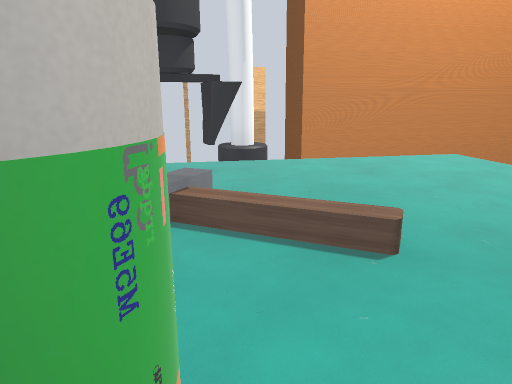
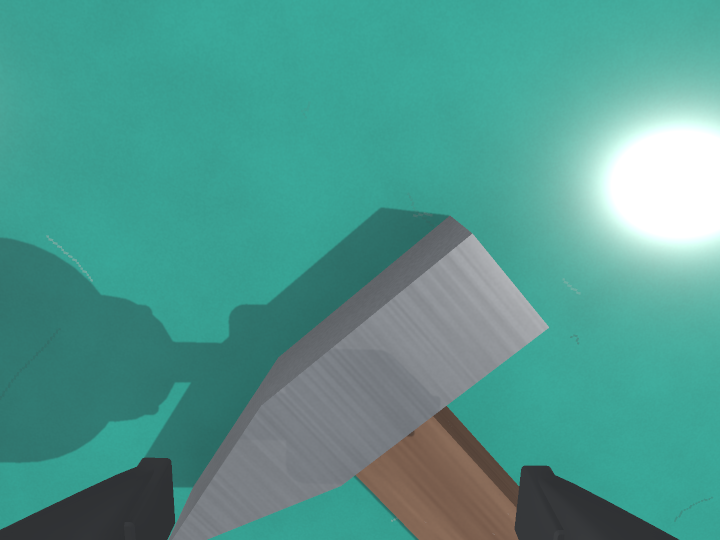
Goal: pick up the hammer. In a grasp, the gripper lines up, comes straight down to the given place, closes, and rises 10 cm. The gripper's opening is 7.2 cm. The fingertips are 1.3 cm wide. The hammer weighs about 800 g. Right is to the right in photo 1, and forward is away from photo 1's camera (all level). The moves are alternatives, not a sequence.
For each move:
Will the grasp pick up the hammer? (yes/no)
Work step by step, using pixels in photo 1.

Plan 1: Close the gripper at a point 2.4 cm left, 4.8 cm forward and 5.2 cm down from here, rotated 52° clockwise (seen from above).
Open fingertips: (127, 190) and (183, 198)
Their height above the table: 0.7 cm
Way in: a finger hits the hammer at (177, 174).
Answer: no

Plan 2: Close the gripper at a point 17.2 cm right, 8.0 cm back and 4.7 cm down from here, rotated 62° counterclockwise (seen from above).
Open fingertips: (432, 258) and (392, 217)
Their height above the table: 1.2 cm
Way in: clear.
The fingers overlap it by 1.1 cm from their tips.
They meet a corner or a slope.
That's too steep for friction to hold.
Answer: no
